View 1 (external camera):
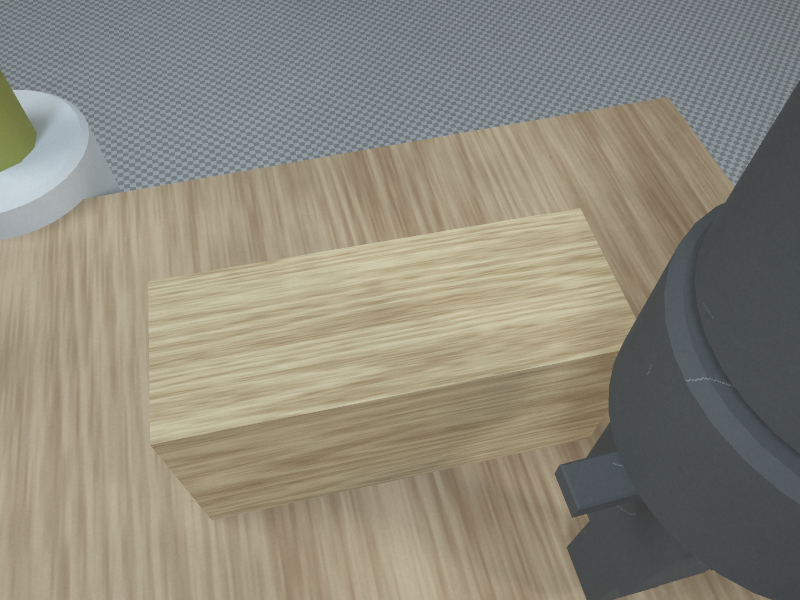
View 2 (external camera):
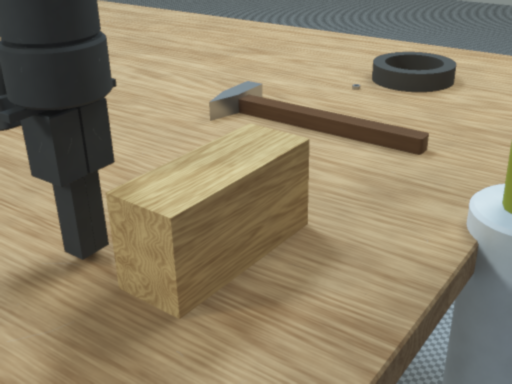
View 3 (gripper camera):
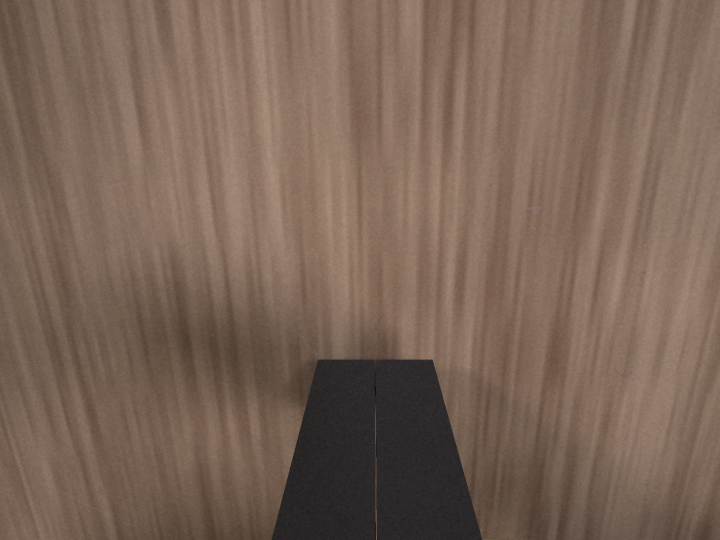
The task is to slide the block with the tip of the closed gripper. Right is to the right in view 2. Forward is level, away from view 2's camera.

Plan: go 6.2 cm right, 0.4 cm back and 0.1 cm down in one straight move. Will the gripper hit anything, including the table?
Yes.
